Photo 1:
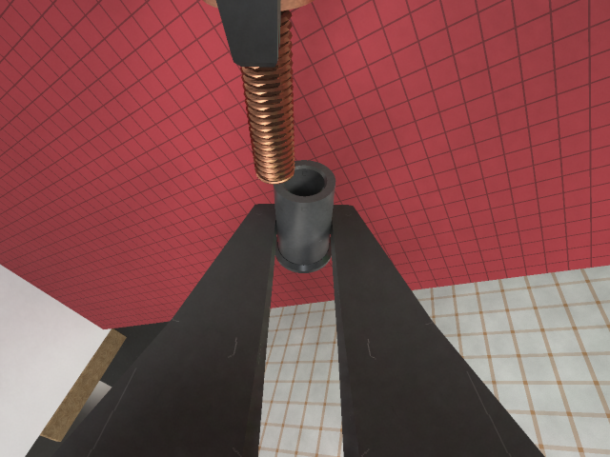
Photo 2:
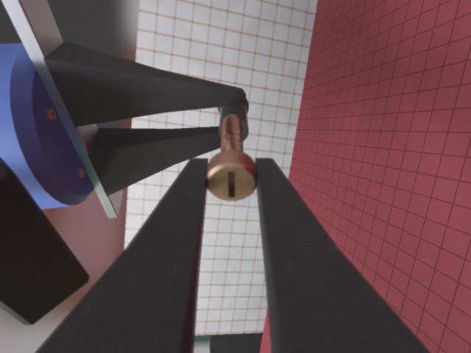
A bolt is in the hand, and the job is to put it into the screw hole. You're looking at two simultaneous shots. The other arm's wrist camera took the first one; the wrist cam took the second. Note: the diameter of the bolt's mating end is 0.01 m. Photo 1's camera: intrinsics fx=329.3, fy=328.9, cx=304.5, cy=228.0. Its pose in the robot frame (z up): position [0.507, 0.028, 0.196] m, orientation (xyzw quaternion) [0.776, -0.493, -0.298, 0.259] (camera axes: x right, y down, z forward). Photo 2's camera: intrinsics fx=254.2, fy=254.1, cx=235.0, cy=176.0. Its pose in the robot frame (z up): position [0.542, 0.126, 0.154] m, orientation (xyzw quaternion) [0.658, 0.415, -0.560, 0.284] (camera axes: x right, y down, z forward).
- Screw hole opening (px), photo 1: (304, 180)
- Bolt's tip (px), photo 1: (275, 171)
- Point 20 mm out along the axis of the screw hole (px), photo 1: (305, 109)
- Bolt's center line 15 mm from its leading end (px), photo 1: (270, 118)
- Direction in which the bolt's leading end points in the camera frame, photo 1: [-0.01, 0.63, 0.78]
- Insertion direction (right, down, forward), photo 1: [-0.01, 0.63, 0.77]
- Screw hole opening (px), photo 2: (233, 131)
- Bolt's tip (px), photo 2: (232, 122)
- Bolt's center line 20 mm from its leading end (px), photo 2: (231, 144)
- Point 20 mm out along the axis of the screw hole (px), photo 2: (233, 153)
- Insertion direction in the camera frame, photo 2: [-0.01, -0.65, 0.76]
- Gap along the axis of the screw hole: 3 mm
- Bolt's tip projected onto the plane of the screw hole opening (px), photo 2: (232, 119)
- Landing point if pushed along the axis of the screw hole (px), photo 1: (276, 182)
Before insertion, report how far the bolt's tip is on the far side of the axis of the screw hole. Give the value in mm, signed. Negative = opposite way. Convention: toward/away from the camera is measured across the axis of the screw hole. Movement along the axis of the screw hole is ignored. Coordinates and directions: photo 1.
0
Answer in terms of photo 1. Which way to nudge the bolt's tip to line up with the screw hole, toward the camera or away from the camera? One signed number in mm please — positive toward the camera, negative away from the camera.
0
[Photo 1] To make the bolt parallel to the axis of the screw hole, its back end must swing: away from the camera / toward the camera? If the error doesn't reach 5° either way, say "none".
none
